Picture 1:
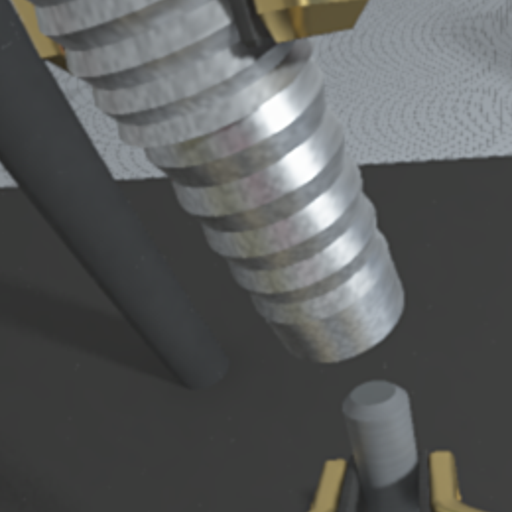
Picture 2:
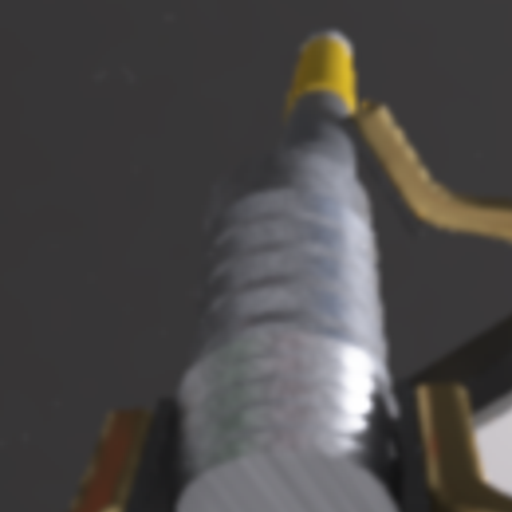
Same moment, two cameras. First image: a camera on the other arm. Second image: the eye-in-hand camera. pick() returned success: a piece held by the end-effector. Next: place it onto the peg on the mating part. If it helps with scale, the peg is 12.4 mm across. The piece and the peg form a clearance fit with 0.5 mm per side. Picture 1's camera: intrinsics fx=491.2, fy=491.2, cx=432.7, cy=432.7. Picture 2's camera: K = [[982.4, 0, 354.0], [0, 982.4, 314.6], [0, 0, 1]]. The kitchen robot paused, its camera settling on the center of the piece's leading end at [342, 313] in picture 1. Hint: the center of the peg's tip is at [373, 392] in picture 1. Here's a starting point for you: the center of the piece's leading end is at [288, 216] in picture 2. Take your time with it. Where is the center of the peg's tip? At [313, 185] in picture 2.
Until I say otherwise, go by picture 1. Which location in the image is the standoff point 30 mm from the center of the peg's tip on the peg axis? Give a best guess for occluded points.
[339, 221]

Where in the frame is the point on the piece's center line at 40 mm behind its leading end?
[189, 28]

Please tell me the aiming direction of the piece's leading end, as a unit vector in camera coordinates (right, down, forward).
[0.24, 0.53, 0.81]

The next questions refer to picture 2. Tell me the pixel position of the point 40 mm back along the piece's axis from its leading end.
[289, 449]

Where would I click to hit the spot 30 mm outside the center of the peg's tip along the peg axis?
[307, 248]

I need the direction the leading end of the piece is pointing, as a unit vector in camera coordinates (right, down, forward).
[-0.05, -0.69, 0.72]

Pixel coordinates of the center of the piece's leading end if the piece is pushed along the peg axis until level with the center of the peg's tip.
[293, 188]

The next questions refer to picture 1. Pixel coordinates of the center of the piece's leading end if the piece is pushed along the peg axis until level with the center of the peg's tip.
[359, 390]

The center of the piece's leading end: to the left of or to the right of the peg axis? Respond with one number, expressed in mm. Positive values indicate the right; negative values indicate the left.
-2.5

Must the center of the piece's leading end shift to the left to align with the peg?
no

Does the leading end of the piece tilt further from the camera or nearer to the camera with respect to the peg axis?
further

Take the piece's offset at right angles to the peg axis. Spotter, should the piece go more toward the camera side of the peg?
Yes

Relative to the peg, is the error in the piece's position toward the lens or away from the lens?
Away from the lens

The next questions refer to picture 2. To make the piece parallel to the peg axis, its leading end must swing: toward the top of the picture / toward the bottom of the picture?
down

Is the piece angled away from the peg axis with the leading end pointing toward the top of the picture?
yes
